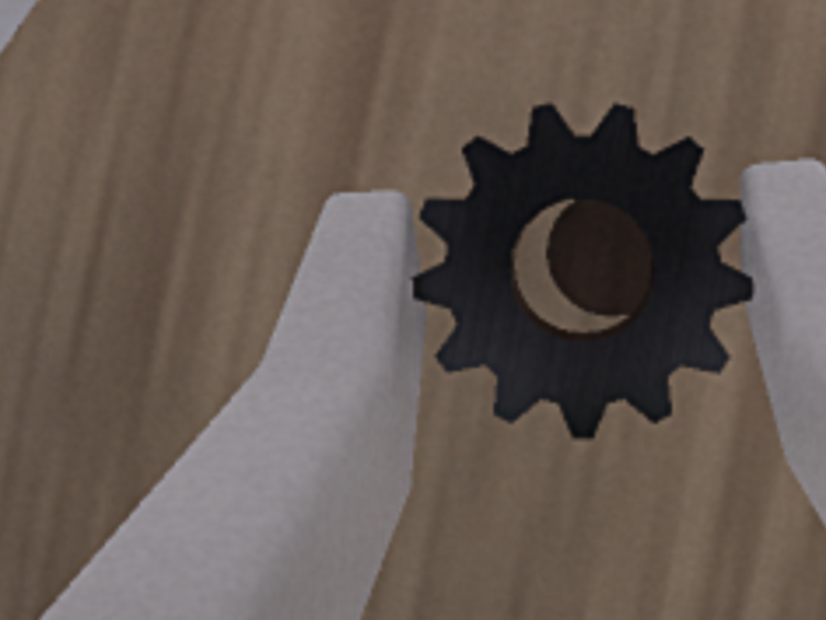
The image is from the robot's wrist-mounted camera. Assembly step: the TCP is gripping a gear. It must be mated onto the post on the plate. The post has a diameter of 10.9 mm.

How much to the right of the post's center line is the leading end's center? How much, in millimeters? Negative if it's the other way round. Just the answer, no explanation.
-2.4
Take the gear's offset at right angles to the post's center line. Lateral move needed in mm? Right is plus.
2.4 mm
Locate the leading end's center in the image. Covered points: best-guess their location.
(583, 265)
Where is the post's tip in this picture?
(611, 252)
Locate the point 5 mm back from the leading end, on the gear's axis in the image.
(582, 269)
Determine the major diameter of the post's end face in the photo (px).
130
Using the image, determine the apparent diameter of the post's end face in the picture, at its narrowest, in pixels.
127
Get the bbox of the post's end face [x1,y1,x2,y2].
[546, 188, 676, 316]
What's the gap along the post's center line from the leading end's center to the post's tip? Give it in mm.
Unclear from nearly end-on: probably 0 to 12 mm. A side view would help.
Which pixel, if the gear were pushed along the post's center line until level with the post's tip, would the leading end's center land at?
(583, 265)
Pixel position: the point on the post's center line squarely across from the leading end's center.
(611, 252)
